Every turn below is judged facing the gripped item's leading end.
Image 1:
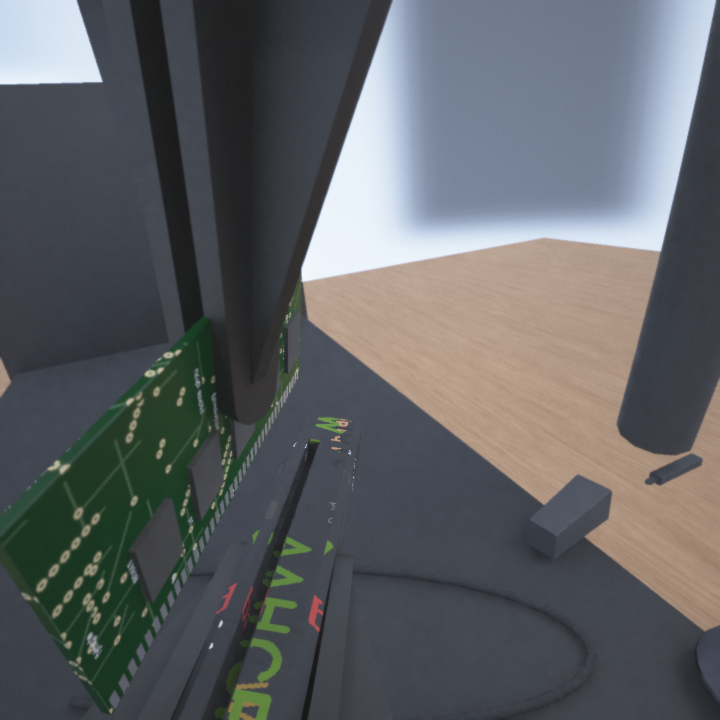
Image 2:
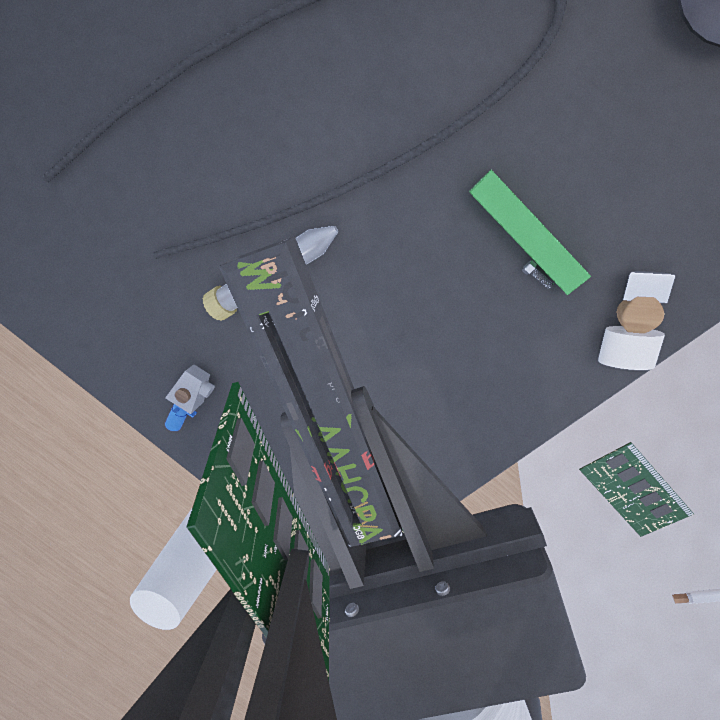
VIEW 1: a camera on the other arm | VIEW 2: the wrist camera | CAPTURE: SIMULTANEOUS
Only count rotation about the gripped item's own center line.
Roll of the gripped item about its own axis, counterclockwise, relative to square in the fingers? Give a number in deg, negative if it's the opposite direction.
-19
